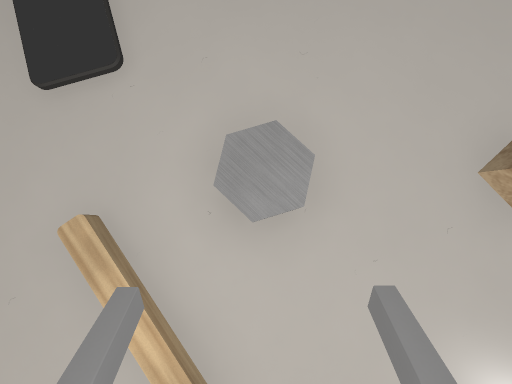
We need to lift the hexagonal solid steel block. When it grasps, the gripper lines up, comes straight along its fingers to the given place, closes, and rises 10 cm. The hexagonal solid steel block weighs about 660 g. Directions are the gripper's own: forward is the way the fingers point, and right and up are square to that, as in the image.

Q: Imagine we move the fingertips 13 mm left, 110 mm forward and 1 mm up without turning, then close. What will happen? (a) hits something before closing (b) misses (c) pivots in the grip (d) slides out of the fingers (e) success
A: a

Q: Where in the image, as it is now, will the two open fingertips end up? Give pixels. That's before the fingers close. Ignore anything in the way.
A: [178, 172] and [296, 171]

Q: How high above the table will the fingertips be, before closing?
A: 8 mm
